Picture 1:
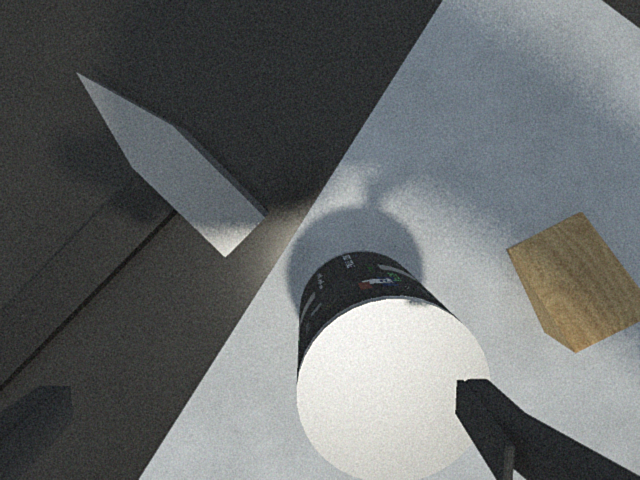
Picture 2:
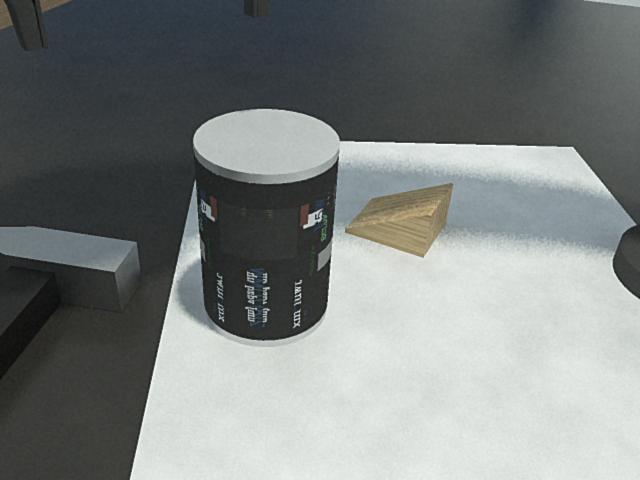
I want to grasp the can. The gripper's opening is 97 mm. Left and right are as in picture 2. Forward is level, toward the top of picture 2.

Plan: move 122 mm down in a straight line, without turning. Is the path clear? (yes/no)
no
